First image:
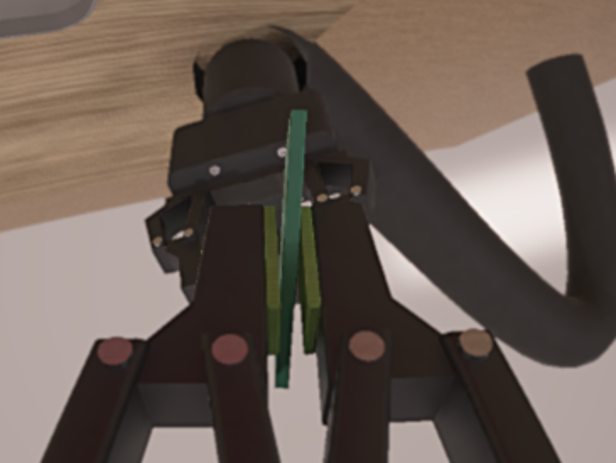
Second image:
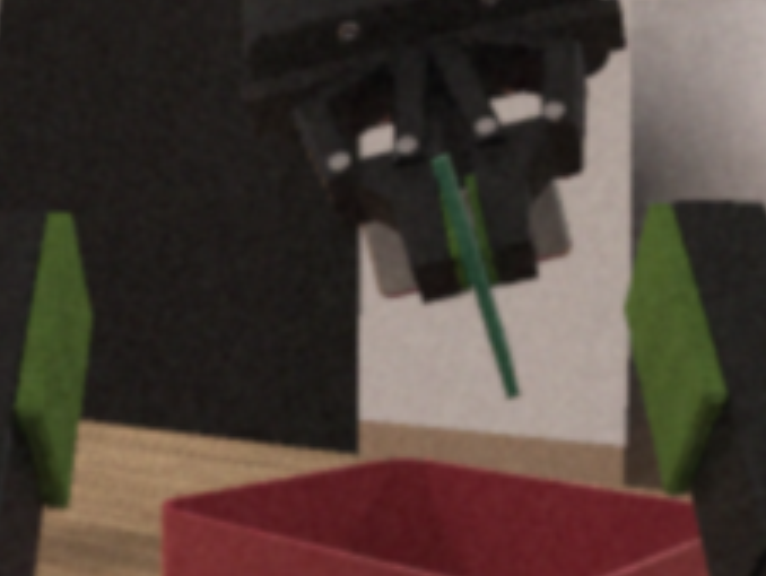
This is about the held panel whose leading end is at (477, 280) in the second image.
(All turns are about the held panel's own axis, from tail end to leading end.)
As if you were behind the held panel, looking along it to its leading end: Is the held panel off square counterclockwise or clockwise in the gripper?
Clockwise
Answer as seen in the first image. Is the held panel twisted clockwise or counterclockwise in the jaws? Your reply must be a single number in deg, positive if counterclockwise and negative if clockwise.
-5
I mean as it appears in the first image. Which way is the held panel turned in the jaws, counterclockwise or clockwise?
Clockwise
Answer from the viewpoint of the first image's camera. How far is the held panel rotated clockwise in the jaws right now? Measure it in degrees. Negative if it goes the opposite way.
5
